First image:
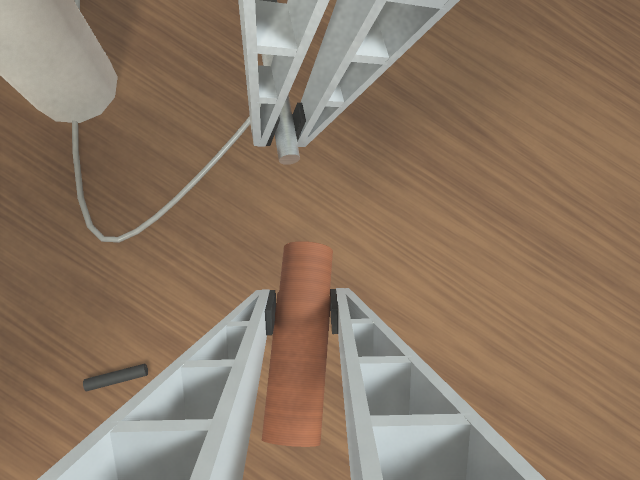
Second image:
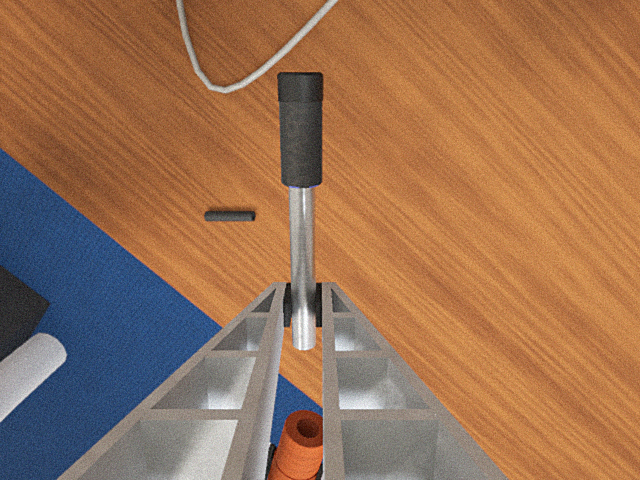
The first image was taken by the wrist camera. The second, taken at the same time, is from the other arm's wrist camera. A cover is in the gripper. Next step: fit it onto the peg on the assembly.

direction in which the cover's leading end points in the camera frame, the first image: [0.08, -0.95, 0.29]
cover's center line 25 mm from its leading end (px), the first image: [301, 320]
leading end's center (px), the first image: [308, 248]
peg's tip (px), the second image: [304, 342]
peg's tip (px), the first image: [289, 159]
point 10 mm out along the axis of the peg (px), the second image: [304, 367]

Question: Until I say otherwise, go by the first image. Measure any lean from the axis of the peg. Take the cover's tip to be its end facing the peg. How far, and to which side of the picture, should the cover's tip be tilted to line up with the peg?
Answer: 14° to the left

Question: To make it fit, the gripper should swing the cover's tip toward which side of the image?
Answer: Left
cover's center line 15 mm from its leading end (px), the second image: [299, 455]

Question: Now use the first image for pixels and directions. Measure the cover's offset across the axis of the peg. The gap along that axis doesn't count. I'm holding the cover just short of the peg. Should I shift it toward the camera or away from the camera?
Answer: I should shift it away from the camera.

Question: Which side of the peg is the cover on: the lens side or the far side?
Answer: the lens side

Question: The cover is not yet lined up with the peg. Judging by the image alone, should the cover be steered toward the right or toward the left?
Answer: Toward the left

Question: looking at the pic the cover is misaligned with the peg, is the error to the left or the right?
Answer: to the right
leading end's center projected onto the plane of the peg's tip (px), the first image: [292, 157]
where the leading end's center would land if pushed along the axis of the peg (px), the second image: [306, 345]
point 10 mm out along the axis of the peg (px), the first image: [293, 184]
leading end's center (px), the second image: [307, 428]
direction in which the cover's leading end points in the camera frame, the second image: [0.23, -0.87, -0.43]
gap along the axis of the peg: 35.3 mm
